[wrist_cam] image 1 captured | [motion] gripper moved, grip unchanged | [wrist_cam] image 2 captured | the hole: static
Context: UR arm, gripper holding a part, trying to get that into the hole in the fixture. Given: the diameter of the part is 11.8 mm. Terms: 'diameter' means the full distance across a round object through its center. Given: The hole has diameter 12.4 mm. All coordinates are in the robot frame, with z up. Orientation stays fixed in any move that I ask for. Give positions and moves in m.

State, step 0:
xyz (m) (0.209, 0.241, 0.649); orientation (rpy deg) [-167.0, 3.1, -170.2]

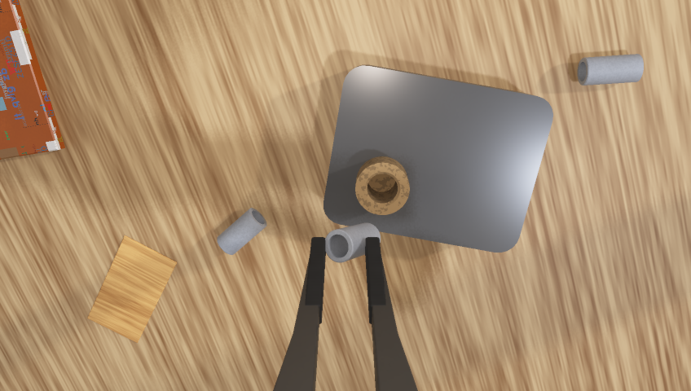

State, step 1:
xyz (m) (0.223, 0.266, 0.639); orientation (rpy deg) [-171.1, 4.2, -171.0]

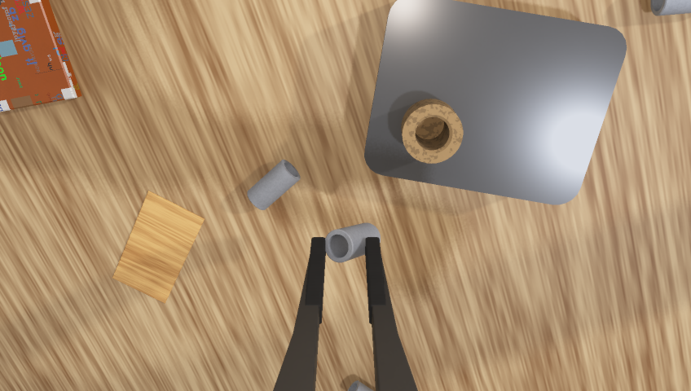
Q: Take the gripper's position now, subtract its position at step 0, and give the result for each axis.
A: (0.014, 0.025, -0.010)
